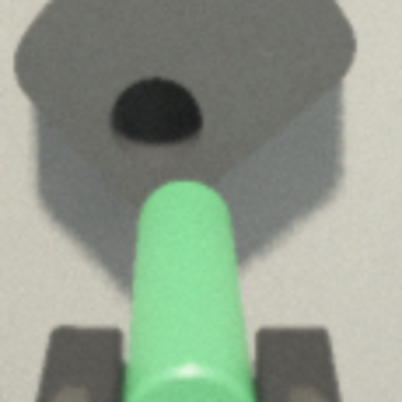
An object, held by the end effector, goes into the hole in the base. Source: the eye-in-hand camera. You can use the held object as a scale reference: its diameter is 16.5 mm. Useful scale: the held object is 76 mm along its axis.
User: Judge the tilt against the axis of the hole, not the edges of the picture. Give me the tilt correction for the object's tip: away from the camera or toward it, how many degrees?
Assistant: Toward the camera, 3°

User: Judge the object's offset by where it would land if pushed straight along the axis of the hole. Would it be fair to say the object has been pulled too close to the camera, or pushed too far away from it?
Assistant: pushed

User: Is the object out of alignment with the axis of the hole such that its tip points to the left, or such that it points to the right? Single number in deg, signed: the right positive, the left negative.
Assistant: -1
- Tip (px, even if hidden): (184, 223)
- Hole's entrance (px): (156, 122)
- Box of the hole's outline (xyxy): [110, 77, 202, 166]
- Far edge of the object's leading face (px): (181, 261)
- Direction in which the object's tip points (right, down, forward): [-0.02, -0.30, 0.95]
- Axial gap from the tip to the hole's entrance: 7 mm
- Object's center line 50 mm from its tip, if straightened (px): (180, 355)
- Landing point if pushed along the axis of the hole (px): (185, 210)
